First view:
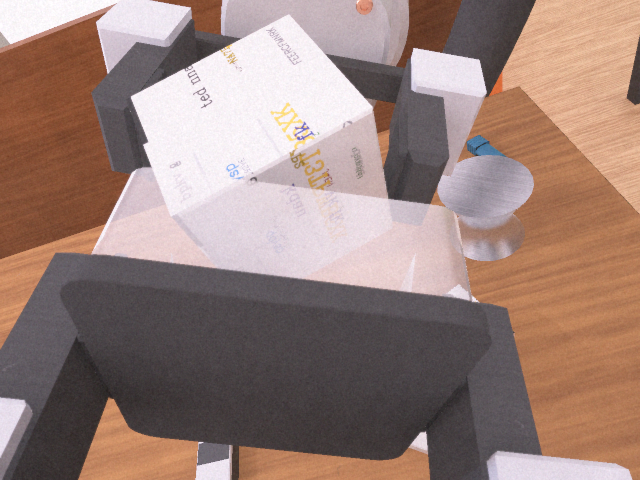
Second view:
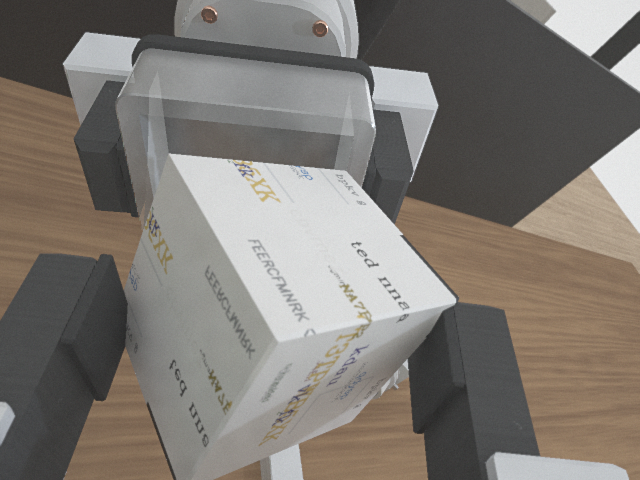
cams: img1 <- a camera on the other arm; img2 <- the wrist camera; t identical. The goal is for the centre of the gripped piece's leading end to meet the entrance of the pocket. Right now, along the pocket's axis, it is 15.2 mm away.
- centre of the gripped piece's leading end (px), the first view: [303, 224]
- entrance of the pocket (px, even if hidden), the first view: [286, 284]
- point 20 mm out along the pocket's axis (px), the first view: [296, 216]
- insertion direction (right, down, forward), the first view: [-0.06, 0.75, -0.66]
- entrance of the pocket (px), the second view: [247, 202]
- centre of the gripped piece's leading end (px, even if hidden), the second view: [233, 239]
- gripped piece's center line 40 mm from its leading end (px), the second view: [323, 389]
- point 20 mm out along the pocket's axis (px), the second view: [239, 264]
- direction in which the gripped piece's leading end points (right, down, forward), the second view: [-0.51, -0.68, 0.53]
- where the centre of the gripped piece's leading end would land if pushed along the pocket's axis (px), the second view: [239, 194]
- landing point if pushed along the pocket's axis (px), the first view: [297, 278]
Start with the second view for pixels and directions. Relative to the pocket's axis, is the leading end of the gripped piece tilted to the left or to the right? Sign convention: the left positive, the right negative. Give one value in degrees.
30
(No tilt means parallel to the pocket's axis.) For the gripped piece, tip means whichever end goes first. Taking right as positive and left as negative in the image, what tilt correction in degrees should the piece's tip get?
30°
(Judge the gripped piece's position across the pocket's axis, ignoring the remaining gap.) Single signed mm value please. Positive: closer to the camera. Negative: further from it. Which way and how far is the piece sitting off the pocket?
2.4
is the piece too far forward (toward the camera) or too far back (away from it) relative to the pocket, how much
too far forward, 2.4 mm
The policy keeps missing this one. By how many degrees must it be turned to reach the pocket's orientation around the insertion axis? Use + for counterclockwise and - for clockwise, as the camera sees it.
22°
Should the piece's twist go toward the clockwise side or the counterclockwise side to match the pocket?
counterclockwise
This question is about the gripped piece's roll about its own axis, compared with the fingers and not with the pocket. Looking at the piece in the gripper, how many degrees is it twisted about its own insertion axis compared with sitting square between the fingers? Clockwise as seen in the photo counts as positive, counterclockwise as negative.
22°
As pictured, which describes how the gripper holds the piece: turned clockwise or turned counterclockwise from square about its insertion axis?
It's held turned clockwise from square.
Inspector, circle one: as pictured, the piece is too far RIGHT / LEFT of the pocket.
Left
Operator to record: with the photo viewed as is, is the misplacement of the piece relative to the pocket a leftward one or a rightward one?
Leftward
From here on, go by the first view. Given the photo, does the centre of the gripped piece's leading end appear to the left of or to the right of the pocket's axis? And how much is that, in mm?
right, 1.9 mm
